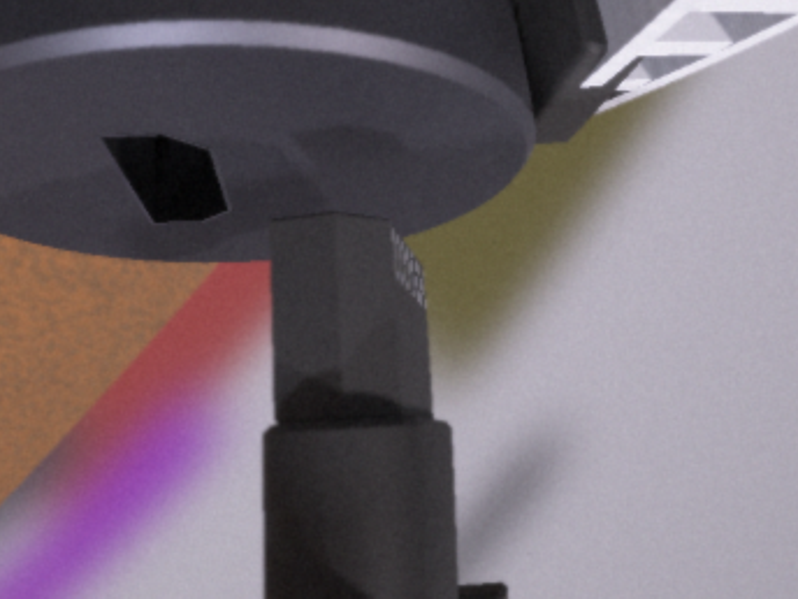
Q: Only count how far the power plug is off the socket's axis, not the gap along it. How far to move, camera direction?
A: 5.6 mm away from the camera.
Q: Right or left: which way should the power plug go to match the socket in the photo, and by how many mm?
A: Left, 14.7 mm
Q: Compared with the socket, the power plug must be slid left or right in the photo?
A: Left
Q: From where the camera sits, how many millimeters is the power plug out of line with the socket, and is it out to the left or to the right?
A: 14.7 mm, to the right
